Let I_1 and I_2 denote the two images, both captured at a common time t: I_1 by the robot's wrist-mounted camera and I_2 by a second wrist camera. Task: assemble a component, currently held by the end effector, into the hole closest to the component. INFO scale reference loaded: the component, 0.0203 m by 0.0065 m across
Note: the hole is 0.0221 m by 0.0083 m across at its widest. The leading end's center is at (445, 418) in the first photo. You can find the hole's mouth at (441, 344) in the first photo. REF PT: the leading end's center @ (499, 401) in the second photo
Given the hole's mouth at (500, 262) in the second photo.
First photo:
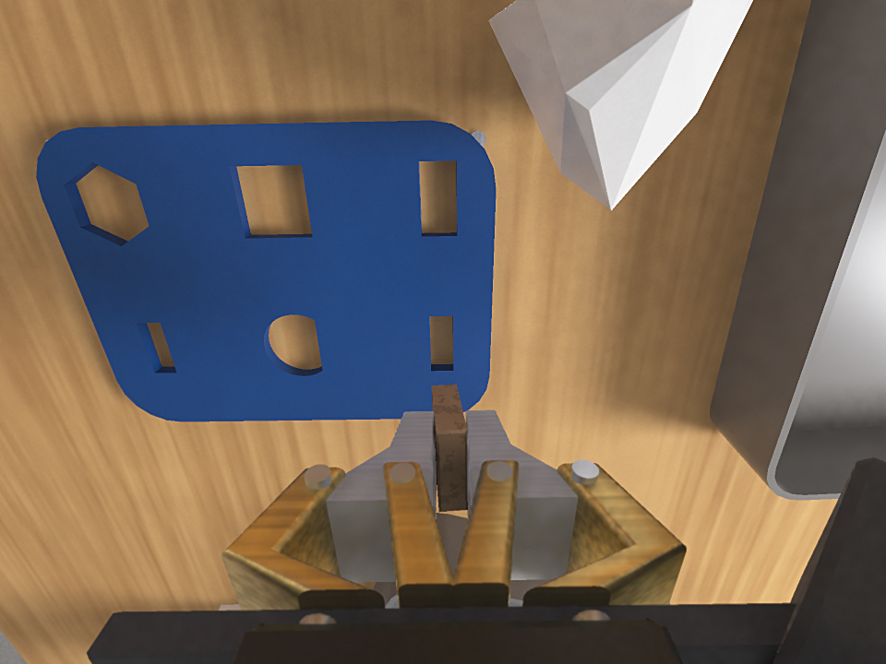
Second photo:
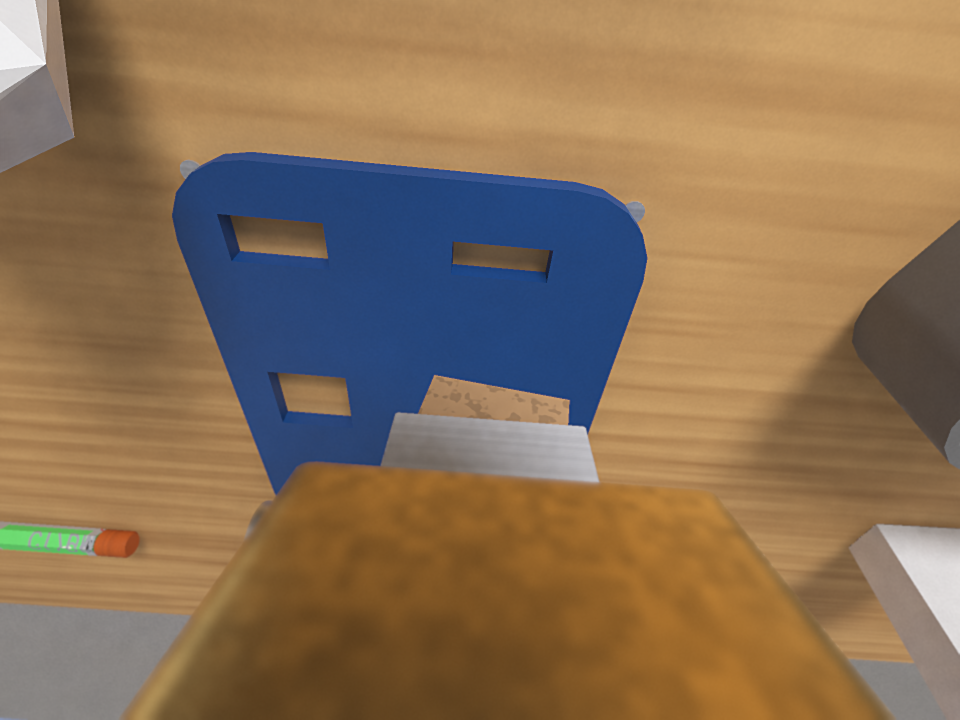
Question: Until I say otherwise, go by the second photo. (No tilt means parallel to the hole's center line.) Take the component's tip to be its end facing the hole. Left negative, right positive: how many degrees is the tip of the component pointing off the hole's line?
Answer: 9°

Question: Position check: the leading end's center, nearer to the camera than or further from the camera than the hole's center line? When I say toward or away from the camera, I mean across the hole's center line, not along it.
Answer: Nearer

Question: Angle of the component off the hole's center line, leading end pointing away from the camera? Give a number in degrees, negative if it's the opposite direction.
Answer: +5

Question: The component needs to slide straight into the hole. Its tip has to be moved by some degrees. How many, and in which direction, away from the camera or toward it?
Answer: 5 degrees, toward the camera.

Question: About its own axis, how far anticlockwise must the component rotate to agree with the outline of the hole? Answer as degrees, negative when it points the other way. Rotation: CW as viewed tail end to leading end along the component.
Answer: 0
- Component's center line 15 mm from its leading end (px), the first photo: (449, 449)
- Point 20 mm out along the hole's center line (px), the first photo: (441, 373)
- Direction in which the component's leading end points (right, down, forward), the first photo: [-0.07, -0.29, 0.95]
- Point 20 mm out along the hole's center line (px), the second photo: (500, 315)
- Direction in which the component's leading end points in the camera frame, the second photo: [0.19, -0.59, 0.79]
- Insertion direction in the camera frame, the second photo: [0.04, -0.66, 0.75]
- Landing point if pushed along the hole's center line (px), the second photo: (500, 258)
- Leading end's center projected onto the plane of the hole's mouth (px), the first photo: (444, 343)
